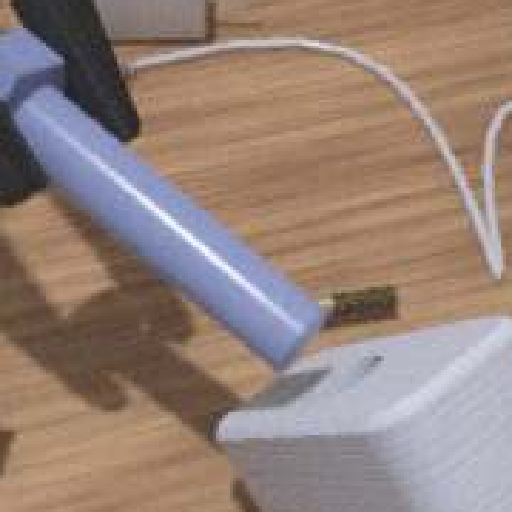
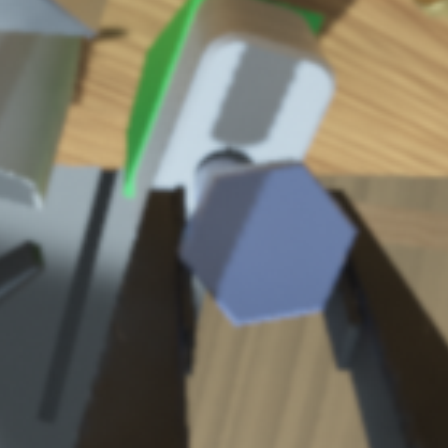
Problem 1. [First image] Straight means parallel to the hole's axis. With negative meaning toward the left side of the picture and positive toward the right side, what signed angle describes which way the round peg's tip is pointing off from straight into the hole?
+20.0°

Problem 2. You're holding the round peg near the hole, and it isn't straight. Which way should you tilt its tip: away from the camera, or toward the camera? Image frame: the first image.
away

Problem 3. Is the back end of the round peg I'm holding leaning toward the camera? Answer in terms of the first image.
No.

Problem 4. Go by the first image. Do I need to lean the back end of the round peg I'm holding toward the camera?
Yes.

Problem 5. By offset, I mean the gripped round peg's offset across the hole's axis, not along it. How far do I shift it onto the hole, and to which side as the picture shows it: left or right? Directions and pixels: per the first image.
3.0 mm to the right

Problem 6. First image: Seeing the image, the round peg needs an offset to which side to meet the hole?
The right
